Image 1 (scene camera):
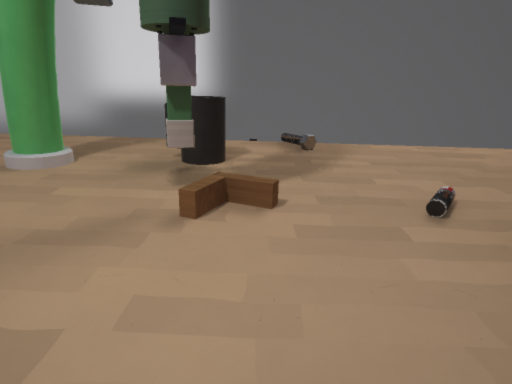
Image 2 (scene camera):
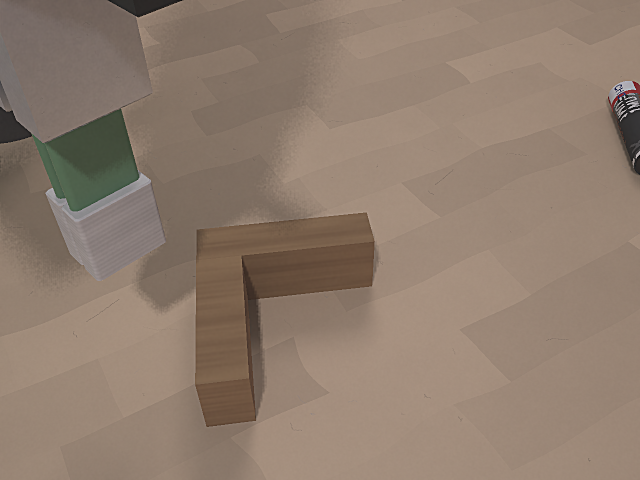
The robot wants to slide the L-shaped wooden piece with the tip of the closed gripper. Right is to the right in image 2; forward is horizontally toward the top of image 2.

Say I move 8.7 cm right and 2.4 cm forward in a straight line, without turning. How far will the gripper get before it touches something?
All the way
